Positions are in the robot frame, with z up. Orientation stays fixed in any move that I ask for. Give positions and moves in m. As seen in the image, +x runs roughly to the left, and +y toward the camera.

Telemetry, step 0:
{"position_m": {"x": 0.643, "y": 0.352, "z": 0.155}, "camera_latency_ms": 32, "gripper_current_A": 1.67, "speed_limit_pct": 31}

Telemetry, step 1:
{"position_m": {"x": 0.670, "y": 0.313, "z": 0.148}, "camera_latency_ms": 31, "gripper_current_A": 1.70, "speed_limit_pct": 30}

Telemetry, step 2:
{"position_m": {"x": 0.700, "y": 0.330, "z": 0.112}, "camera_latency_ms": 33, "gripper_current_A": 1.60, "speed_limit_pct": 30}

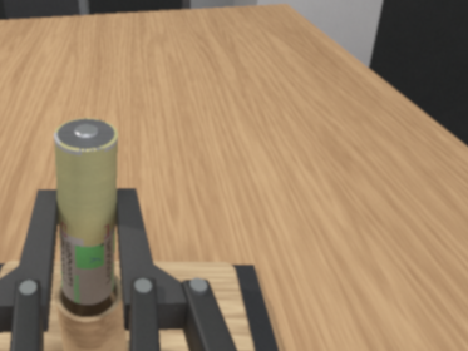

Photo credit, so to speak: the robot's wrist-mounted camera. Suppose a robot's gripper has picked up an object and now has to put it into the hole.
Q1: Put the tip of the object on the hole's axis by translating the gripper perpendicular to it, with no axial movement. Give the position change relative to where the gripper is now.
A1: {"x": 0.000, "y": 0.000, "z": 0.000}
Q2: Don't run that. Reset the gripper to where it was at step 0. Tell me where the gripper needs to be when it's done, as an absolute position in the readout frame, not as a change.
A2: {"x": 0.643, "y": 0.352, "z": 0.155}
